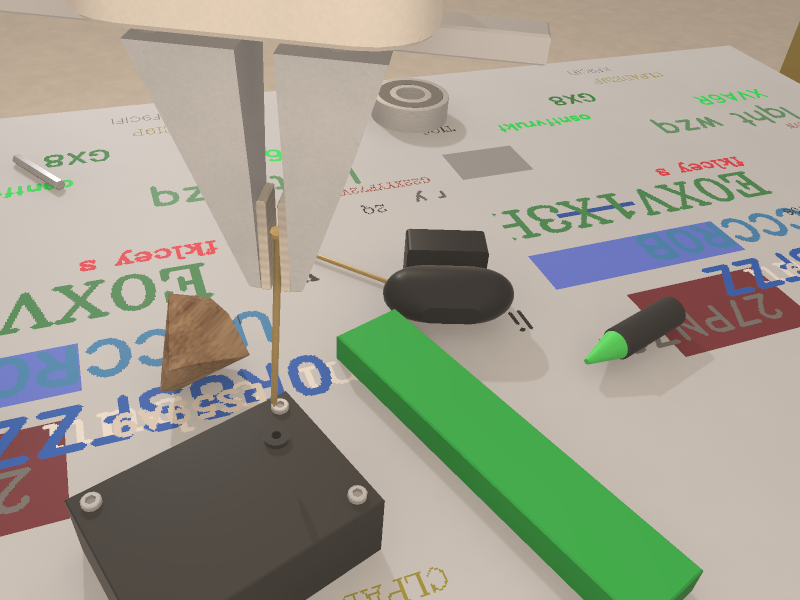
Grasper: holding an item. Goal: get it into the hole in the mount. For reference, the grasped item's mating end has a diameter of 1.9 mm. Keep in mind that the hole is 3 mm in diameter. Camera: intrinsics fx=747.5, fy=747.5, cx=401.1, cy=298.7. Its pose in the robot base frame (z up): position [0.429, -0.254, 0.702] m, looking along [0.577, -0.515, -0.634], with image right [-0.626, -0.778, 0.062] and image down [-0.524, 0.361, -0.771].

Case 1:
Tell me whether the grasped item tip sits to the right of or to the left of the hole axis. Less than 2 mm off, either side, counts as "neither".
neither
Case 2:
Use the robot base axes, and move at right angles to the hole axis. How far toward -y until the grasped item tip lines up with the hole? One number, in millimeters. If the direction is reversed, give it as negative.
-0.3
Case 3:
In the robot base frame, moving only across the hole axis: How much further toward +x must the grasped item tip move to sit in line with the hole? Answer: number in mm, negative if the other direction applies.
-1.0
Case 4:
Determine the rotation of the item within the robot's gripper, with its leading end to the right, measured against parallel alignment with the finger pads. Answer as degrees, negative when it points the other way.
-4
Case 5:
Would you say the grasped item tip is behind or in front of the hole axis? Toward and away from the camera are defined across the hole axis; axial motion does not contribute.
Behind
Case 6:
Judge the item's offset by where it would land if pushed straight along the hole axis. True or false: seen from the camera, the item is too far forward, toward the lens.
False
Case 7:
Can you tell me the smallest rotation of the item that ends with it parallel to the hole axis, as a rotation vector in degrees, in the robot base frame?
[-3, 2, 0]
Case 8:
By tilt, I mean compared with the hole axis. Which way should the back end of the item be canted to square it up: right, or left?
It should be canted left.
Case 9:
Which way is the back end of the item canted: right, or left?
It's canted right.
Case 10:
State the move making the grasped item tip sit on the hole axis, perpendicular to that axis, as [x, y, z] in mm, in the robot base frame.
[-1.0, 0.3, 0.0]
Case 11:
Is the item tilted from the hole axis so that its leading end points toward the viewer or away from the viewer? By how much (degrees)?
1° away
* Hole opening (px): (276, 435)
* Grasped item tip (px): (273, 406)
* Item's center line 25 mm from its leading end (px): (275, 344)
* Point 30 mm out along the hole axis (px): (271, 362)
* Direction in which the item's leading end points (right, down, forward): [-0.13, 0.76, 0.63]
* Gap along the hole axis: 11.2 mm
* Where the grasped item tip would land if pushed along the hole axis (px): (275, 432)
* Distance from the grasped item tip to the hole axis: 1.0 mm
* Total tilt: 4°
